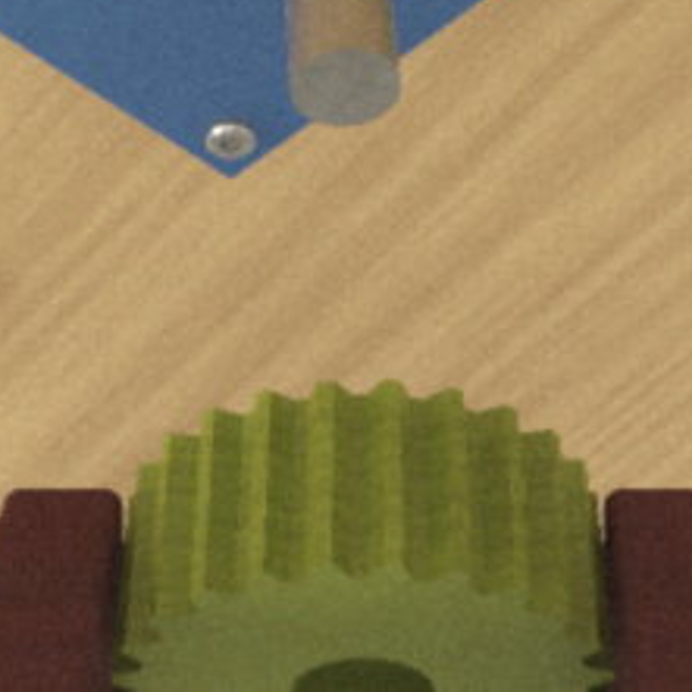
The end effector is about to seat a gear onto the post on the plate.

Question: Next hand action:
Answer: Tilt the gear's back end 4.1 deg right, pivoting on its leading end. Shift the gear 1.3 mm right and 6.0 mm to the near side. Then push it straight on.
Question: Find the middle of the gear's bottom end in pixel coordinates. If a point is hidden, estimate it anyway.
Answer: [363, 514]
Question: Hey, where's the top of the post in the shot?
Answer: [345, 88]
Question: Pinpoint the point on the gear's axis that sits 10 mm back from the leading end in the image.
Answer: [363, 664]
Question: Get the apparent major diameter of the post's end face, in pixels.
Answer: 111 px
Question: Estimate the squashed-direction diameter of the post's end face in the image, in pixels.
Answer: 77 px
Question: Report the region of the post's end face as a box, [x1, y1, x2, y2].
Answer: [290, 48, 401, 126]
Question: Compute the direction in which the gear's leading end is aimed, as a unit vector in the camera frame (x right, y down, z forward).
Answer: [0.00, -0.66, 0.75]
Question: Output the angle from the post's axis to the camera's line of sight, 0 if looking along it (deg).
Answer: 46.0 deg
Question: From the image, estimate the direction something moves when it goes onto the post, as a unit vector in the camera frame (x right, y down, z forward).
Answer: [-0.07, -0.63, 0.77]
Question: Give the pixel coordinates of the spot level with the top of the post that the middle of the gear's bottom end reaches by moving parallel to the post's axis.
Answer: [333, 145]
